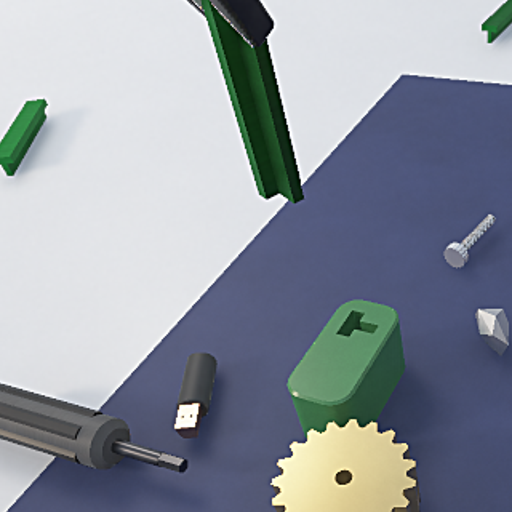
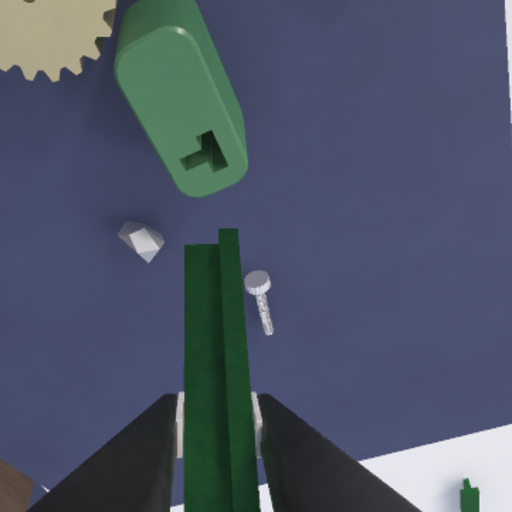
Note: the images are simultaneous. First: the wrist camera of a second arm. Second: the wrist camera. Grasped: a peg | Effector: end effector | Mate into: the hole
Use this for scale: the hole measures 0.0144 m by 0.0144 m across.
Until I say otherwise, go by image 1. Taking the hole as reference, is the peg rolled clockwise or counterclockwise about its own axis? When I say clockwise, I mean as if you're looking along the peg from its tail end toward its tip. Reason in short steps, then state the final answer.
Across its tip, its midline runs from [270, 202] to [304, 184]
Matched to the hole, that would run from [276, 205] to [298, 182]
So it's rolled about 26° clockwise
Answer: Clockwise
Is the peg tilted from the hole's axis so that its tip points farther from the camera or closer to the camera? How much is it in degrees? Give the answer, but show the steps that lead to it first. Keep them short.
If it were straight, the peg would be seen about 59° from end-on
It's seen about 59° from end-on
Its tail end leans 59 - 59 = 0°
Answer: 0 degrees
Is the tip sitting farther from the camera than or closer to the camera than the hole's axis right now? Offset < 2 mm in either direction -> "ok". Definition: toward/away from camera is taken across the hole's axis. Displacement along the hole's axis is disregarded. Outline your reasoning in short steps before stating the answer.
Image 1: tip at [287, 193], hole at [360, 325]
Image 2: tip at [210, 250], hole at [201, 157]
Let g be the gap along the axis, d the offset away from image 1's camera, and s the offset to the right in image 1
s ≈ -14.3 mm
In image 1 it looks 45.1 mm out along the axis: 0.73 g + 0.68 d + 0.03 s = 45.1
In image 2 it looks 1.7 mm across the axis (right is positive): 0.87 d - 0.49 s = 1.7
Solving: g = 68.1 mm, d = -6.1 mm
Answer: Closer
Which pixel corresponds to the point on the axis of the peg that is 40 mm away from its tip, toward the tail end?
[253, 64]
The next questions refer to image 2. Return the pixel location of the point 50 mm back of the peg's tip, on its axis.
[216, 410]
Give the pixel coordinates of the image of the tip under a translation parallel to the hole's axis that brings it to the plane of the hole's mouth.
[205, 111]
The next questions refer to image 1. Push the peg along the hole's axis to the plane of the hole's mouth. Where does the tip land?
[327, 343]
